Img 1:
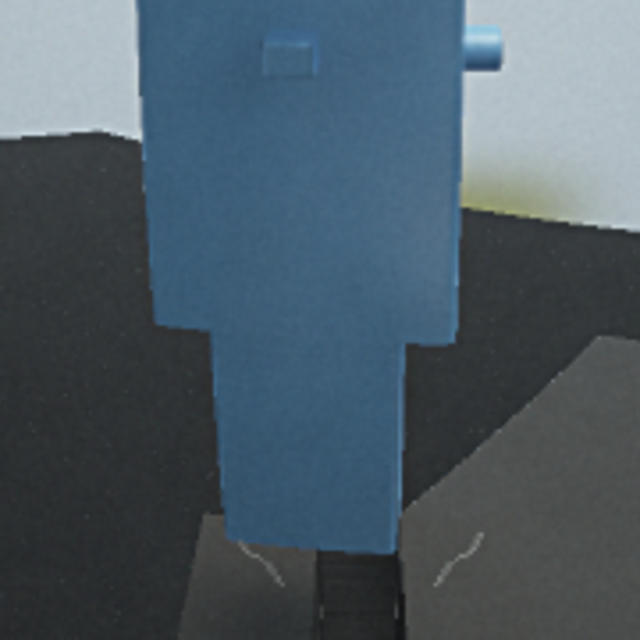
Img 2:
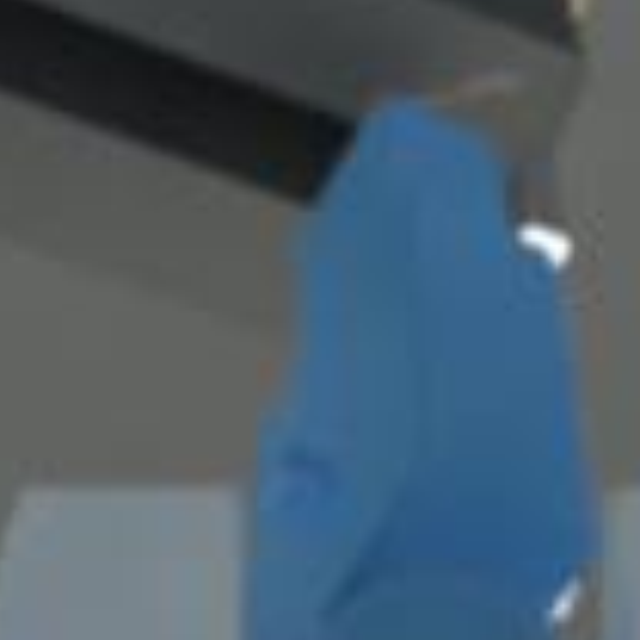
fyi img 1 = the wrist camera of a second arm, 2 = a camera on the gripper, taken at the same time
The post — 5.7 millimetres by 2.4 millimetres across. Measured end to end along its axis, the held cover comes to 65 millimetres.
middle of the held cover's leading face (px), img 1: (316,516)
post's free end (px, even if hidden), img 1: (359,454)
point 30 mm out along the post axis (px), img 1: (359,53)
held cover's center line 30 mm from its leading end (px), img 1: (307,70)
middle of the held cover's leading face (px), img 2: (395,194)
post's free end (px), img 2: (525,281)
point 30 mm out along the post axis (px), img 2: (566,603)
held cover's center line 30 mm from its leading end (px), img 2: (409,506)
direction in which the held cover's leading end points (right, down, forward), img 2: [0.00, -0.33, 0.94]
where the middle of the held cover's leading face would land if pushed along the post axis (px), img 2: (394,181)
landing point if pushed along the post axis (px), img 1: (316,534)
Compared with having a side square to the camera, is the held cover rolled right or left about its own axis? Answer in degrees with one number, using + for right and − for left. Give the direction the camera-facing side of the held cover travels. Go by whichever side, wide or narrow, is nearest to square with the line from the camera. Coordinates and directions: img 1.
-8
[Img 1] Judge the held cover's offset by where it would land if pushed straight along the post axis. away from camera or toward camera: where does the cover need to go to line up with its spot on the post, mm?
away from camera, 8.6 mm
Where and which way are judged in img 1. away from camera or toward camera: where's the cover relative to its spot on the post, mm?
toward camera, 8.6 mm
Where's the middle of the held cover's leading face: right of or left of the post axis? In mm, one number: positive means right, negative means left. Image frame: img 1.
-2.8
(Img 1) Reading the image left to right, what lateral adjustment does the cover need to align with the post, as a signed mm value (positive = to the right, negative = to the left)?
+2.8 mm
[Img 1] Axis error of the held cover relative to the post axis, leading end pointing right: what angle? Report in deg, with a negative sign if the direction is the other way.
0
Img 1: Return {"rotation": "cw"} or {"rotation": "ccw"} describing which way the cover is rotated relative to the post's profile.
{"rotation": "cw"}
